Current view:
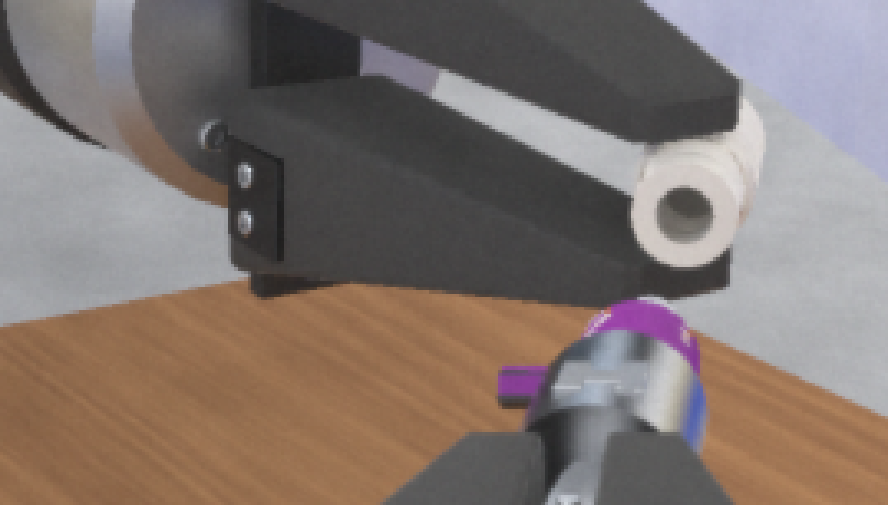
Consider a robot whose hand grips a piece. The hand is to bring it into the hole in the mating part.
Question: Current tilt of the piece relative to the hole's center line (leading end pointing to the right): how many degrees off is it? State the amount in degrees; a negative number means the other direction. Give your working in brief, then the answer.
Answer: Leading end at (650, 322)
50 mm back along its center line: (598, 483)
If it were straight, that would be at (599, 484)
The difference has a component of 1.4 px to the left
At about 11.16 px/mm, that's 1.4 / 11.16 = 0.1 mm
Its back end leans asin(0.1 / 50) = 0° that way
=> 0
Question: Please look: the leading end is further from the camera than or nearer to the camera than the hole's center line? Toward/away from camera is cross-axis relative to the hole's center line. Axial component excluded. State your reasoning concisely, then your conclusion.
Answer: Leading end at (650, 322), hole at (684, 215)
Gap along the axis ≈ 24.1 mm
Pushed straight in, it lands at (668, 266)
Its miss has a component of 53.5 px further from the camera
Scale that way ≈ 7.75 px/mm
Offset = 53.5 / 7.75 = 6.9 mm
=> Further
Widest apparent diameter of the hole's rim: 59 px
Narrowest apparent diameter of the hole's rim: 57 px
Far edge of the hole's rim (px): (675, 242)
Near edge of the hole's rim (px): (693, 188)
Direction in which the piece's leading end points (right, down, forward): [0.04, -0.19, 0.98]
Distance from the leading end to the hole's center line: 6.9 mm
